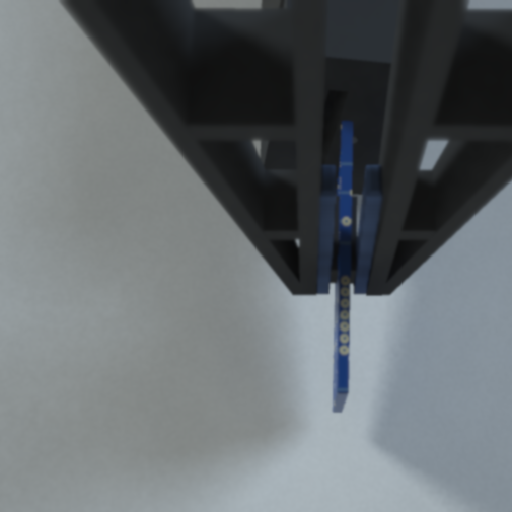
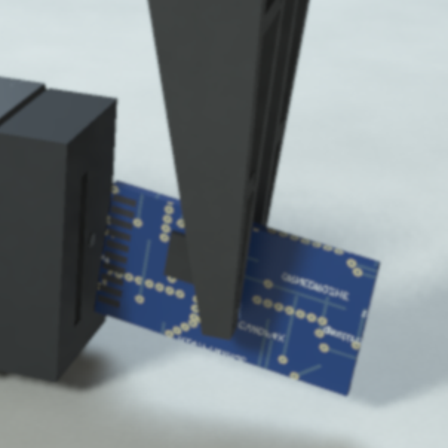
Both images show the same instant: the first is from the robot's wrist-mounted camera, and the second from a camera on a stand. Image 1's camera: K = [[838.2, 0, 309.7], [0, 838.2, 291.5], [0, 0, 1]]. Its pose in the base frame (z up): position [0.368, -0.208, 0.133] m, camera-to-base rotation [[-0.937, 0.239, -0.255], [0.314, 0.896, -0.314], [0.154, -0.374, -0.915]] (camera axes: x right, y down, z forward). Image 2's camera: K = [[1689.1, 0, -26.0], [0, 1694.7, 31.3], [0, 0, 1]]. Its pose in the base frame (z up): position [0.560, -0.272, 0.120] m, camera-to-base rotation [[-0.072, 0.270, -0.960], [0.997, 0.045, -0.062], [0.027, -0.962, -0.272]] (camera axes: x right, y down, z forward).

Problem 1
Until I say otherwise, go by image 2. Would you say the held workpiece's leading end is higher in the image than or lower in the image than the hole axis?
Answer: Higher
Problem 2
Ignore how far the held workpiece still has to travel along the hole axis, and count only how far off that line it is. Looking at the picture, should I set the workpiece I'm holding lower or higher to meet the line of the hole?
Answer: lower
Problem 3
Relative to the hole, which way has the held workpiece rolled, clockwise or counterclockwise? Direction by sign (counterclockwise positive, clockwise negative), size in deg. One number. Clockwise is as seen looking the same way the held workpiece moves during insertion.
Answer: +9
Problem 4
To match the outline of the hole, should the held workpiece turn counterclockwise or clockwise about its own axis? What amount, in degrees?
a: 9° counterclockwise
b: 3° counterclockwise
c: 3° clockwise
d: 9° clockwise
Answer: d
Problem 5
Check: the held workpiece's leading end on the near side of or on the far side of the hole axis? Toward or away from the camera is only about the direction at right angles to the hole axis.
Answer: Far side
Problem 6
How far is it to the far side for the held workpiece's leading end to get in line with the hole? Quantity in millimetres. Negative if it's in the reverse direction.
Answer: -3
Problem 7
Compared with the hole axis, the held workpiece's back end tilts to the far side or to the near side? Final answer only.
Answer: Far side
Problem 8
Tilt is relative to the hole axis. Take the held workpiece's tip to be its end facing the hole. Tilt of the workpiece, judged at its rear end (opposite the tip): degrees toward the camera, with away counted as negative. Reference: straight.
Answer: -3°
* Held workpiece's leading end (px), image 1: (344, 152)
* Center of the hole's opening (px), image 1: (324, 135)
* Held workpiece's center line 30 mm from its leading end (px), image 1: (340, 339)
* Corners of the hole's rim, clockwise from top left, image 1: (329, 89), (348, 91), (321, 174), (304, 173)
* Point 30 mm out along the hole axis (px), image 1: (326, 313)
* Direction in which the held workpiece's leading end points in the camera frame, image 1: [0.03, -0.97, 0.25]
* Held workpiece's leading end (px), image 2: (104, 246)
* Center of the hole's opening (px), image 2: (80, 249)
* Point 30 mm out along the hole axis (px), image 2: (280, 286)
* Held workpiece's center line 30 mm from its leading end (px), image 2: (298, 309)
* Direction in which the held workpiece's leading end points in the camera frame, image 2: [-0.91, -0.26, 0.33]
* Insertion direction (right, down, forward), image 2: [-0.92, -0.13, 0.36]
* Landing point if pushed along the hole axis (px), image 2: (87, 243)
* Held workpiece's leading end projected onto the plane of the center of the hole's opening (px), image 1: (343, 138)
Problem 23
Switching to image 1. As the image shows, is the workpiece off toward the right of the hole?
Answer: Yes
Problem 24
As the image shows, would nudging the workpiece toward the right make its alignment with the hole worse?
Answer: Yes
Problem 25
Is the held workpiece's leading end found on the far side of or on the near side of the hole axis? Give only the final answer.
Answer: Far side
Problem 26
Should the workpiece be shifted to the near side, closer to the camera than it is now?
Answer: Yes
